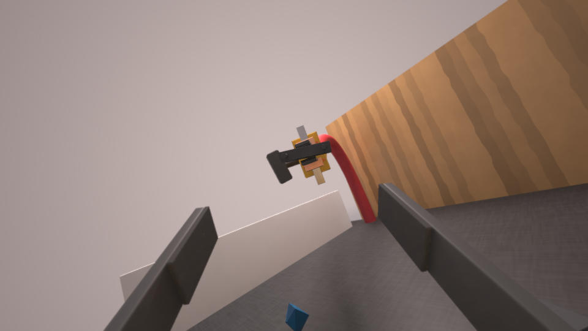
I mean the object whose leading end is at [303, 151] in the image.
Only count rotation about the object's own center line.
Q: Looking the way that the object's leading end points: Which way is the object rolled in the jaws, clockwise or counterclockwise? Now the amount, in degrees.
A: Counterclockwise, 9°
